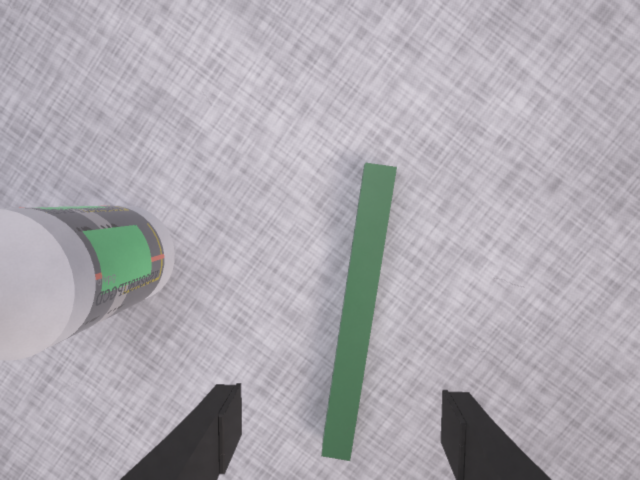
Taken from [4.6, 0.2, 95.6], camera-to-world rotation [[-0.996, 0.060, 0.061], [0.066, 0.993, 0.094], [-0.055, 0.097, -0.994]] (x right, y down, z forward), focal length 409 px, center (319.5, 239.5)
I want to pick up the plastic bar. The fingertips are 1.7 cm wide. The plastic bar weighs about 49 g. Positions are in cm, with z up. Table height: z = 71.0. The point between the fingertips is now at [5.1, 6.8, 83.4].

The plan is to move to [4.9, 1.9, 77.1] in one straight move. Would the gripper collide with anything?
No.

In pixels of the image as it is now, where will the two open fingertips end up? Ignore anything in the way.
[270, 237] and [407, 239]

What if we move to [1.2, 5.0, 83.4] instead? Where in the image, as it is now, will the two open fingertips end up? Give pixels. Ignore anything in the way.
[363, 349] and [572, 354]

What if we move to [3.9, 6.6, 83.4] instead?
[280, 402] and [482, 409]

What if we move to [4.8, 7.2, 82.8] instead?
[256, 412] and [446, 418]

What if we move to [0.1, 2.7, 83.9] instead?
[398, 276] and [622, 280]

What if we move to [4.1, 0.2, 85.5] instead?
[240, 196] and [494, 198]

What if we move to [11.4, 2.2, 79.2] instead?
[110, 258] and [257, 260]

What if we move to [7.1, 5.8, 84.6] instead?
[162, 399] and [378, 406]

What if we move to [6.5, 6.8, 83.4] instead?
[200, 409] and [397, 416]
